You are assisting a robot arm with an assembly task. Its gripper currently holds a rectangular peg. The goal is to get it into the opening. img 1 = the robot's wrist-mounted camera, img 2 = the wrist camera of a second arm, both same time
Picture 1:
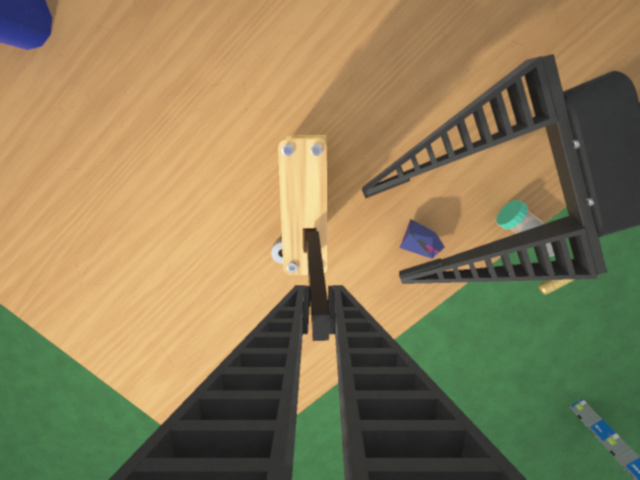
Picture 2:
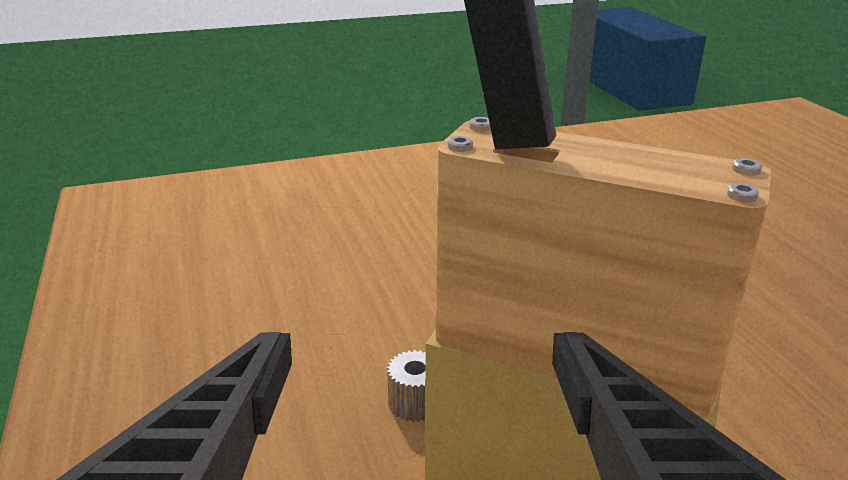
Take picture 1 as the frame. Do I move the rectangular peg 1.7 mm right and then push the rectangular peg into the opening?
Not yet. That move goes the wrong way. Tilt the rectangular peg's rear end 5° left and 13° towards the camera, pivoting on its leading end. Shift the rectangular peg 1.7 mm left. Then slide it straight in.

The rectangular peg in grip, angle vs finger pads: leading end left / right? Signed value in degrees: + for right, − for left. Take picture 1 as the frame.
-4

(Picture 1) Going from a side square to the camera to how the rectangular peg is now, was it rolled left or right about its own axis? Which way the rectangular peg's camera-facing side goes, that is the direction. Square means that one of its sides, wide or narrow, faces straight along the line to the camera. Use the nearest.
Right
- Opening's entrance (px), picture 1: x=310, y=240
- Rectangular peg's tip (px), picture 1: x=312, y=242
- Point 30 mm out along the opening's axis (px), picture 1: x=308, y=257
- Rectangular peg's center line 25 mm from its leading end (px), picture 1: x=315, y=266
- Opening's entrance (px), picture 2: x=527, y=151
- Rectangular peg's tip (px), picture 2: x=525, y=142
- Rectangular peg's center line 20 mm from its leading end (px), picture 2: x=511, y=64
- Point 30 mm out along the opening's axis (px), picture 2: x=536, y=32
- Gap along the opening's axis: 3.0 mm
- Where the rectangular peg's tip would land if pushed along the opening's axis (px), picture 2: x=524, y=153
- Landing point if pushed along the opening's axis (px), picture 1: x=312, y=240

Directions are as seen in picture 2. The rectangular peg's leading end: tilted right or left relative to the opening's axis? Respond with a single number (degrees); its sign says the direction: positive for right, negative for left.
+14

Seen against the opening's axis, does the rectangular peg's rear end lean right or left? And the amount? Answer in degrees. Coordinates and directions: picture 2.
14° left
